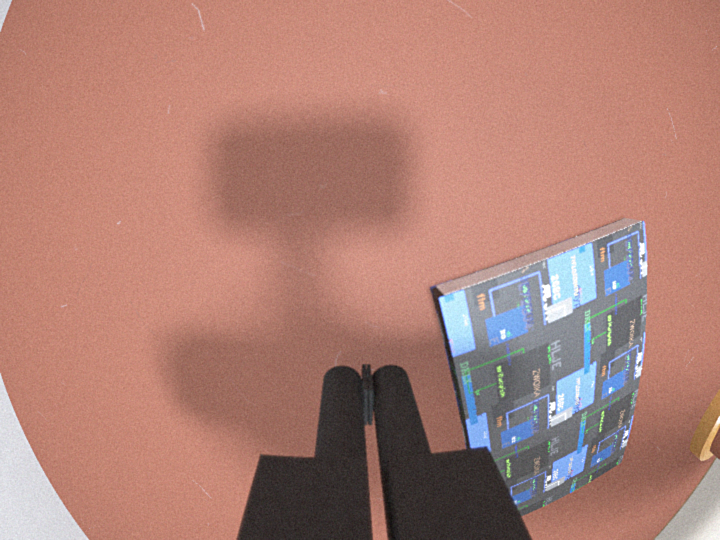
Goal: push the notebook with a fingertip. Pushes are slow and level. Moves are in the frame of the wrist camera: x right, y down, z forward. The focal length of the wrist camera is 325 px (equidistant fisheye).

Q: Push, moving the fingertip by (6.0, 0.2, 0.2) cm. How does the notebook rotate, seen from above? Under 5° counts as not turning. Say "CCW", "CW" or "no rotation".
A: CW

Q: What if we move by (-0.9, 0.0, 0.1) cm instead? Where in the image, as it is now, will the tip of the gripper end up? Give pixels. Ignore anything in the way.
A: (341, 379)

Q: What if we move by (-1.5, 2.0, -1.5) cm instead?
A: (321, 449)
